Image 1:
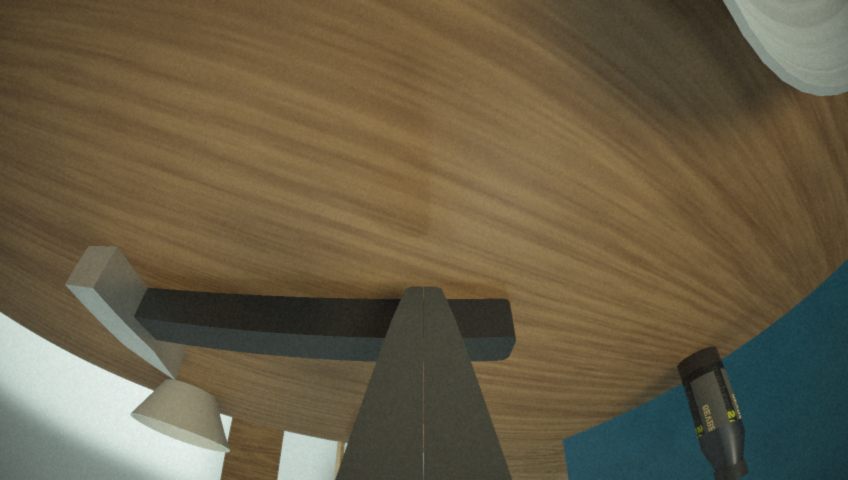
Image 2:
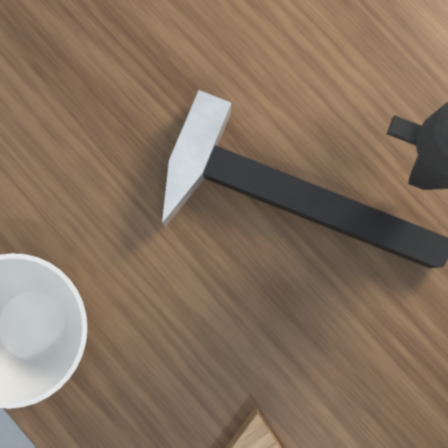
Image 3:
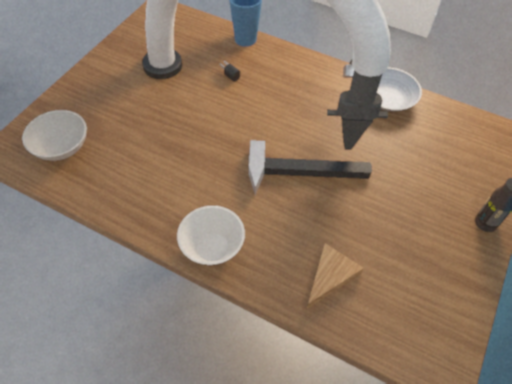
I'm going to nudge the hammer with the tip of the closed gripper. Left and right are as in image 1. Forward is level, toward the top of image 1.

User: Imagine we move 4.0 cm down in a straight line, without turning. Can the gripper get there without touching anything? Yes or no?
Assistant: No
